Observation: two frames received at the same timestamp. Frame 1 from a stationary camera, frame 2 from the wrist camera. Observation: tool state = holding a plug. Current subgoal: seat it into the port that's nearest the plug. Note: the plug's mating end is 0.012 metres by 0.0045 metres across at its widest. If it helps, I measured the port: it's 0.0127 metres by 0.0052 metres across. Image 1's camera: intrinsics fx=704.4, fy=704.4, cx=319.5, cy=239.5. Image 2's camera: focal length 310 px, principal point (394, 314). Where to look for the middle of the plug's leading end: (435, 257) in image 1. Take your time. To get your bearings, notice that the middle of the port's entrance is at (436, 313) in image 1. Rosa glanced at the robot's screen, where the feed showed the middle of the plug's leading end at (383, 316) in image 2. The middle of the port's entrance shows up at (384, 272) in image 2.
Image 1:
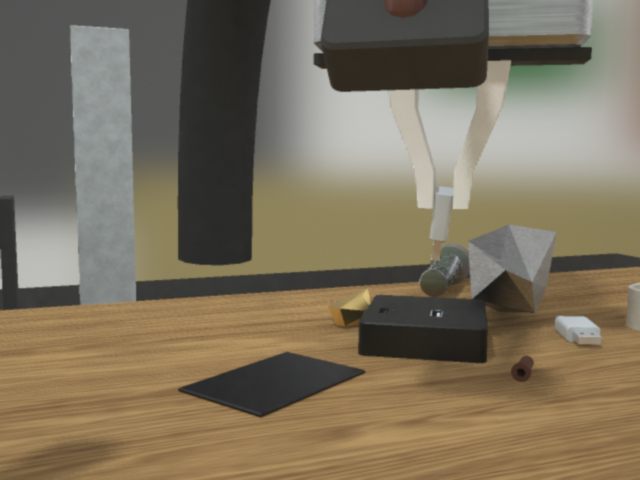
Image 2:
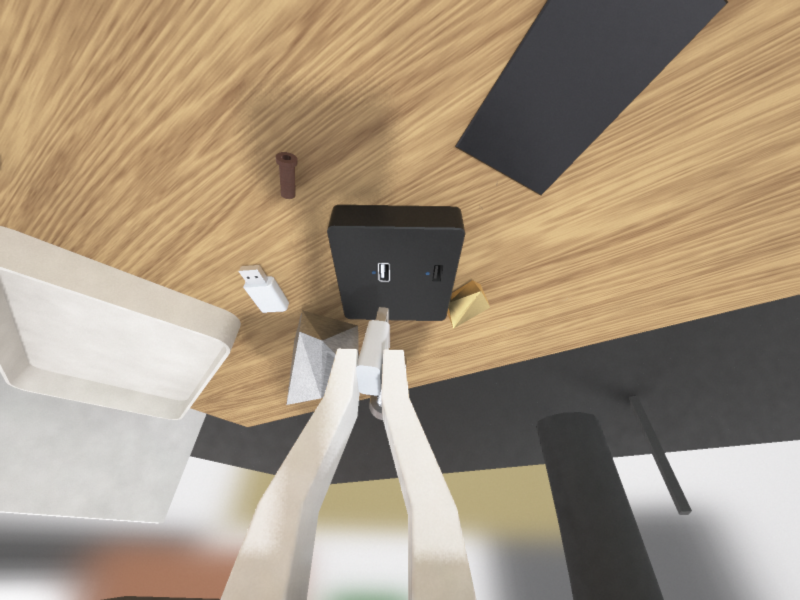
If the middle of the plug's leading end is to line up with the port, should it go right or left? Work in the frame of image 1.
Right
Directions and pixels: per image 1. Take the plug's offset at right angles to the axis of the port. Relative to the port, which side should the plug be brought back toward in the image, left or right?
Right
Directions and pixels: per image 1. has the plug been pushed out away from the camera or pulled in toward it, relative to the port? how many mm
pulled in toward the camera, 1.3 mm
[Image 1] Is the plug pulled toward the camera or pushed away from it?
pulled
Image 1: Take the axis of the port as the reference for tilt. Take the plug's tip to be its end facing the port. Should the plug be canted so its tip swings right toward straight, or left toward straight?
Right
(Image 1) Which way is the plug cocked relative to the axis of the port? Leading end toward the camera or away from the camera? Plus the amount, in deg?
Away, 10.2 degrees
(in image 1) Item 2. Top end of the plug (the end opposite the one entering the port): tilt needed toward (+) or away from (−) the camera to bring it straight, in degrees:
-10.2°
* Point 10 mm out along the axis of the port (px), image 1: (437, 295)
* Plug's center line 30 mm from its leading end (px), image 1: (443, 203)
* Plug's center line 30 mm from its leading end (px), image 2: (372, 367)
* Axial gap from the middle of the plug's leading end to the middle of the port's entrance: 30.6 mm
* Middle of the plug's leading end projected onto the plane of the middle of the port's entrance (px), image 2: (386, 270)
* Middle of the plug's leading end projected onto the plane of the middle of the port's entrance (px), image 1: (434, 313)
